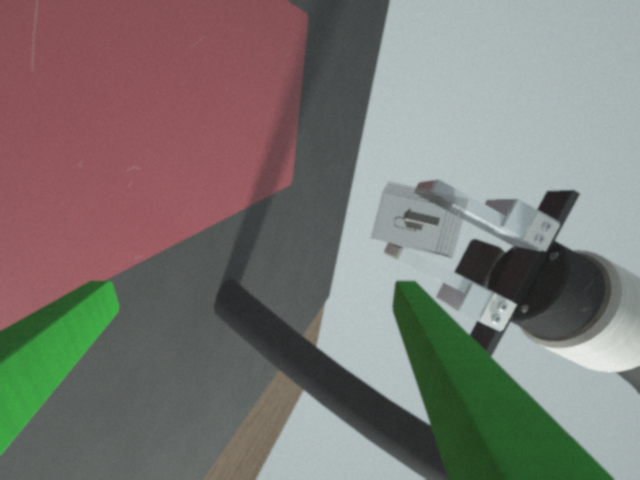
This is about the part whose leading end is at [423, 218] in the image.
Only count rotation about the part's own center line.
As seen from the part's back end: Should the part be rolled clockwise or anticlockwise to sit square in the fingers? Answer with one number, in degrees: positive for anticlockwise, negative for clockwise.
12
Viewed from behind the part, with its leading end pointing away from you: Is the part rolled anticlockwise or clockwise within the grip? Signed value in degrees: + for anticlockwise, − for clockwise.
-12
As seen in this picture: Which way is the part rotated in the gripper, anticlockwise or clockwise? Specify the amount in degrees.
anticlockwise, 12 deg
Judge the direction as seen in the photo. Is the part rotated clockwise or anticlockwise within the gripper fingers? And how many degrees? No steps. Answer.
anticlockwise, 12 deg
